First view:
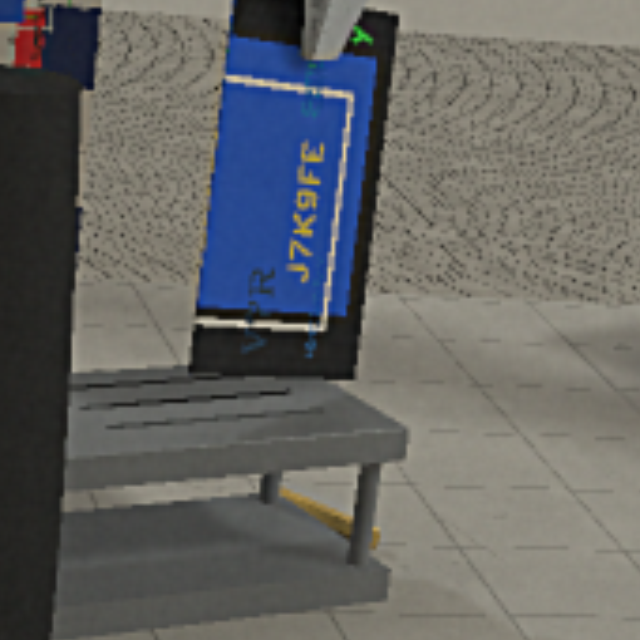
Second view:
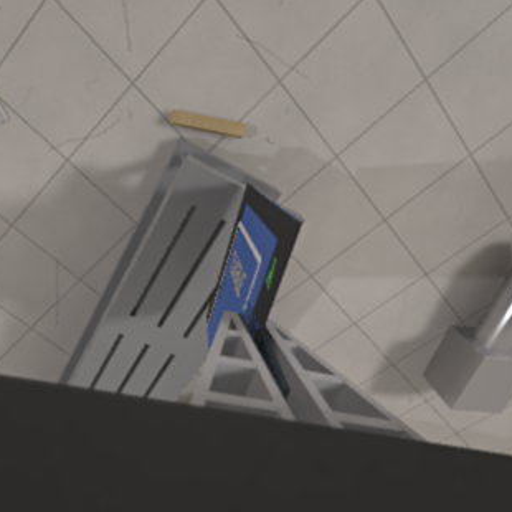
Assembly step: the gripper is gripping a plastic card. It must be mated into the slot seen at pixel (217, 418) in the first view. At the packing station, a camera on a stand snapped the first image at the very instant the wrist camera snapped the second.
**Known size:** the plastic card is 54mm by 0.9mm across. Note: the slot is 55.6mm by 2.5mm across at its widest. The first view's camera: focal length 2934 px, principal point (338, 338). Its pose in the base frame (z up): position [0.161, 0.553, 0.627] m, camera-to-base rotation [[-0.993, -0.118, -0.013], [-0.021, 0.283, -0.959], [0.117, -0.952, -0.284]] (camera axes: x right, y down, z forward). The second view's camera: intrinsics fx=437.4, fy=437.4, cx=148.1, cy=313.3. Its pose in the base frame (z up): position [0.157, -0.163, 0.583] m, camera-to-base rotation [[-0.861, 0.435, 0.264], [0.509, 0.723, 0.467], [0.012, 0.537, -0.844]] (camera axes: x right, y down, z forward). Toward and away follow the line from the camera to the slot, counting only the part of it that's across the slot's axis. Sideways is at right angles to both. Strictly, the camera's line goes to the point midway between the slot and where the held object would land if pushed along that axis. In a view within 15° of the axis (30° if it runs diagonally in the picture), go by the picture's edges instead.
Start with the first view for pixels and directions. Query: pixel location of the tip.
(273, 377)
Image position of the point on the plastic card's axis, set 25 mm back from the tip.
(286, 268)
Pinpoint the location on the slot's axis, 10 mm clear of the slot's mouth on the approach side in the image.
(221, 376)
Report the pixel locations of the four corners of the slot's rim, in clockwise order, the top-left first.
(103, 425), (319, 408), (325, 412), (109, 429)
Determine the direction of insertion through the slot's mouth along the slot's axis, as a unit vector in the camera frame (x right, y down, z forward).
[-0.12, 0.95, 0.28]
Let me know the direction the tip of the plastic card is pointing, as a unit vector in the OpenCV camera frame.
[-0.12, 0.99, 0.06]
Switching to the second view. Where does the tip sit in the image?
(226, 253)
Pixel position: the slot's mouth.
(216, 289)
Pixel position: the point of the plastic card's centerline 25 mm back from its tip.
(231, 270)
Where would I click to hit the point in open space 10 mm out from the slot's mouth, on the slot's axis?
(219, 301)
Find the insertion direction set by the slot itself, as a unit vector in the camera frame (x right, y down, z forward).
[-0.01, -0.54, 0.84]
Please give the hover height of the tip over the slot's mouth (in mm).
6.2
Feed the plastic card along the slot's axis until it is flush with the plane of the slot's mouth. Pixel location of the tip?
(224, 246)
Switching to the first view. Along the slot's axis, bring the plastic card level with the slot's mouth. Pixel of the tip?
(270, 402)
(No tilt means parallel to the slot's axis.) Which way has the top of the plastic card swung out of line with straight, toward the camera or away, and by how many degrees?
Away from the camera, 13°
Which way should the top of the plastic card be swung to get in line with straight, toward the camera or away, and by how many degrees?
Toward the camera, 13°
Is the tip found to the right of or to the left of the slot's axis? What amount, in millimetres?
11.6 mm right
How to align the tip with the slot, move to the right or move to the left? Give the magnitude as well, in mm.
11.6 mm left
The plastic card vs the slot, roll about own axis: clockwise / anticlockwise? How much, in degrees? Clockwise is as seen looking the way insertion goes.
14° anticlockwise
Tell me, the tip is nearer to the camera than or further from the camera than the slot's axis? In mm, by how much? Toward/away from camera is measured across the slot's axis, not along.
15.9 mm further
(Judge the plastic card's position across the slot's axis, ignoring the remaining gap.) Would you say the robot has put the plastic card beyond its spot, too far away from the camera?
Yes
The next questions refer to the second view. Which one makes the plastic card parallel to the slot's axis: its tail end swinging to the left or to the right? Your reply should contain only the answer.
Right
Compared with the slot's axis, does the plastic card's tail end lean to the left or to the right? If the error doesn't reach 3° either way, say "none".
none
